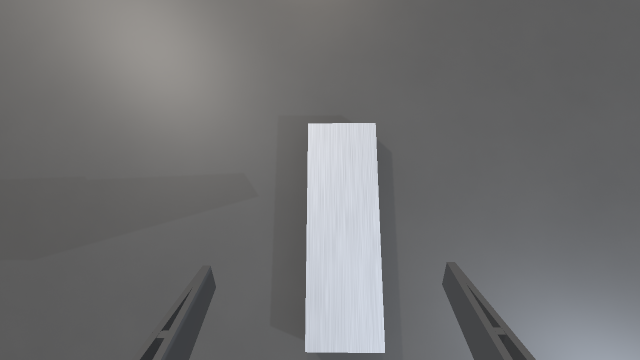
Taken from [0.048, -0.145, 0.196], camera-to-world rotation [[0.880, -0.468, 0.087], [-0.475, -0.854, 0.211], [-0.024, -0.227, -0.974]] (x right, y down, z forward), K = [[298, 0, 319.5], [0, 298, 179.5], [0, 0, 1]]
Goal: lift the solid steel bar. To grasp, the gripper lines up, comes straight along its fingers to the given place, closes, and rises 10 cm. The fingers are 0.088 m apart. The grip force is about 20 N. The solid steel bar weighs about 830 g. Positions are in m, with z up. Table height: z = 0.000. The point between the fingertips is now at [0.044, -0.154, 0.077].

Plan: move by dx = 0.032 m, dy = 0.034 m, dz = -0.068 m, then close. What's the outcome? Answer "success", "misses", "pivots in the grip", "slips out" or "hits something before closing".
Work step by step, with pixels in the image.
Open fingertips: [277, 194] and [415, 191]
Their height above the table: 0.009 m
Way in: clear.
The fingers overlap it by 0.017 m from their tips.
Width at the pads: 0.043 m
Once gripped, the pads press on it head-on.
Weight: about 830 g
Center of mass: [342, 229]
The pads can hold that.
Answer: success
